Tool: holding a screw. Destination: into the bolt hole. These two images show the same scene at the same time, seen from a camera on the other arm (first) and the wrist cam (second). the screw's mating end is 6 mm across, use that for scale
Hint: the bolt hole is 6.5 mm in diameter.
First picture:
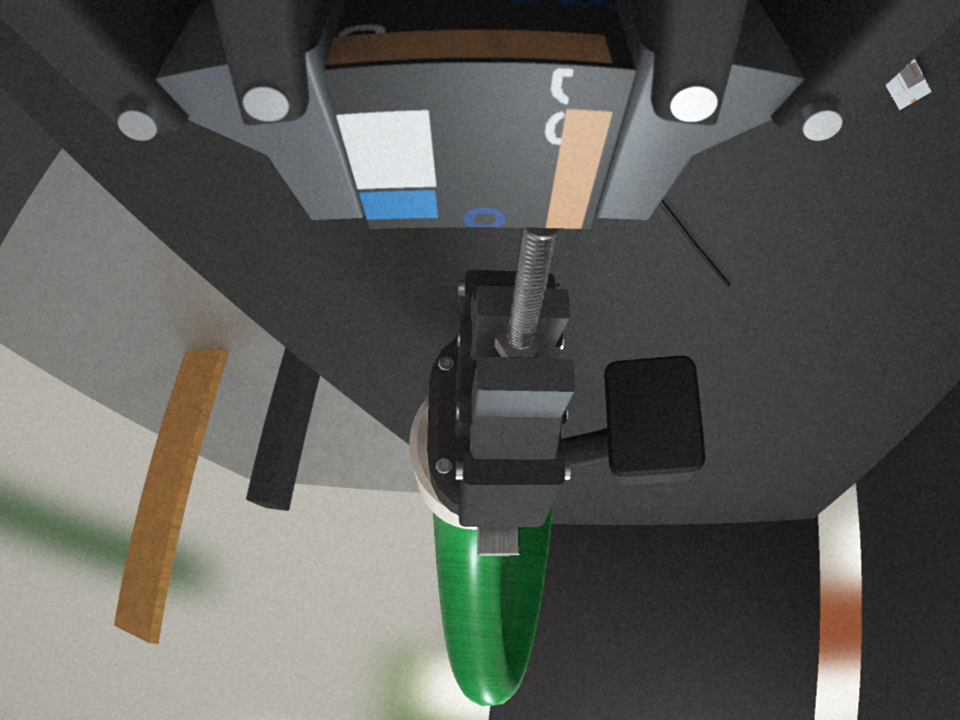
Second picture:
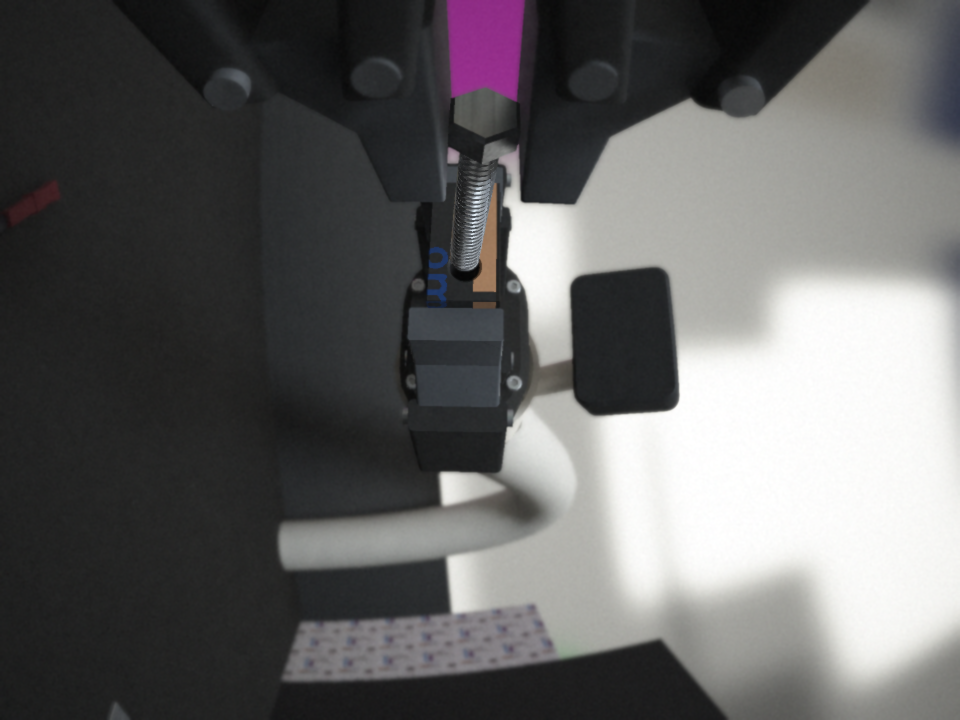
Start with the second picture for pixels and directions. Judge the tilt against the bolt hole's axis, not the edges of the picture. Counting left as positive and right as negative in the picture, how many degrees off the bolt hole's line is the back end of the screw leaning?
-5°

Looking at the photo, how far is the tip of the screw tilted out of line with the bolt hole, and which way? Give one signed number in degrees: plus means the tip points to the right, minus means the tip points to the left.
-5°

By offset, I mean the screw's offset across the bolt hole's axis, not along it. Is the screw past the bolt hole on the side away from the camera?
No

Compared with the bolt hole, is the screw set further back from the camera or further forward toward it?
Further forward
